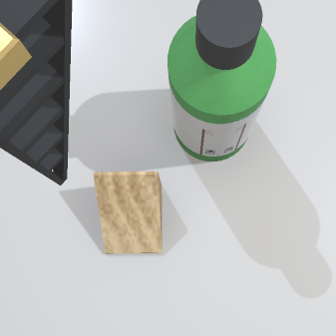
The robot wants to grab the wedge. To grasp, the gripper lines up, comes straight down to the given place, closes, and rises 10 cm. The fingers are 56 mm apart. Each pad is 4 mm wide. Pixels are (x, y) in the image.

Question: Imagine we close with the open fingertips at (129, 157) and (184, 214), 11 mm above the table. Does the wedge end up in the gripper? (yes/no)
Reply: no
